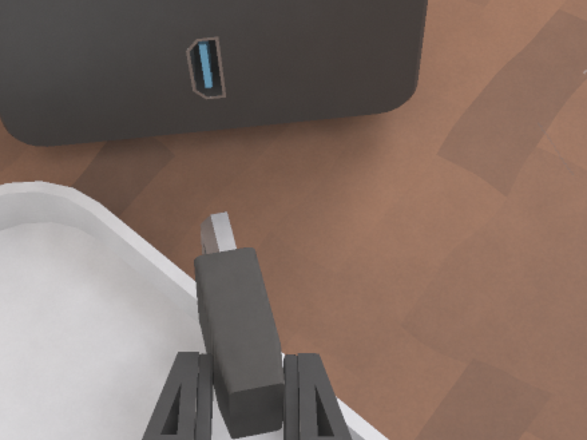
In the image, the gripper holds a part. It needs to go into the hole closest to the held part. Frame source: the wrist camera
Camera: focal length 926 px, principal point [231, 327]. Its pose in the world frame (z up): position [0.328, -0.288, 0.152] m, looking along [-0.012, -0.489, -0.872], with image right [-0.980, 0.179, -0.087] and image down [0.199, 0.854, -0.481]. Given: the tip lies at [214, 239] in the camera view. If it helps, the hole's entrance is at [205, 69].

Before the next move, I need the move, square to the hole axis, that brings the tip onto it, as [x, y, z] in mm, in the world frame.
[0.1, 0.0, -2.1]
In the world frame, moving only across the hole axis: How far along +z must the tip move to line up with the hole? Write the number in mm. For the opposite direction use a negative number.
-2.1
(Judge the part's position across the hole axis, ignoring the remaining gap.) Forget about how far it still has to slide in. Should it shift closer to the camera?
No
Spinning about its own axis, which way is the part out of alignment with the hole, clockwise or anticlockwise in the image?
It's out clockwise.
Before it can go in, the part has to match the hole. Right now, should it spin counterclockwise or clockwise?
counterclockwise
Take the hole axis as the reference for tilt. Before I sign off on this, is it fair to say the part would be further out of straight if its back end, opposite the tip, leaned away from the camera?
No
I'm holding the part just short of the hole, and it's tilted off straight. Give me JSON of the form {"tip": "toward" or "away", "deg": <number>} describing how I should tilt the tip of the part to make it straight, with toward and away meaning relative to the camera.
{"tip": "toward", "deg": 2.4}
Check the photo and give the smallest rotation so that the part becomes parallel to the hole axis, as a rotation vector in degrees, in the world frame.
[-2, 0, -9]
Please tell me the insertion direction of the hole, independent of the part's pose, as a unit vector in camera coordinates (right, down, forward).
[-0.05, -0.87, 0.49]
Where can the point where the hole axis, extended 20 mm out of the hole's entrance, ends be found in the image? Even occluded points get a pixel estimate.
[210, 151]
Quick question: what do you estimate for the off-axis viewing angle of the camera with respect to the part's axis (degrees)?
53.4
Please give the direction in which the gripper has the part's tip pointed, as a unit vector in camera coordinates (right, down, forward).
[-0.20, -0.83, 0.52]
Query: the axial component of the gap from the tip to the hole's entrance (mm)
40.5
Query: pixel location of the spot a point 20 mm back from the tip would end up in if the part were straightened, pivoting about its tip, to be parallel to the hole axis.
[219, 345]
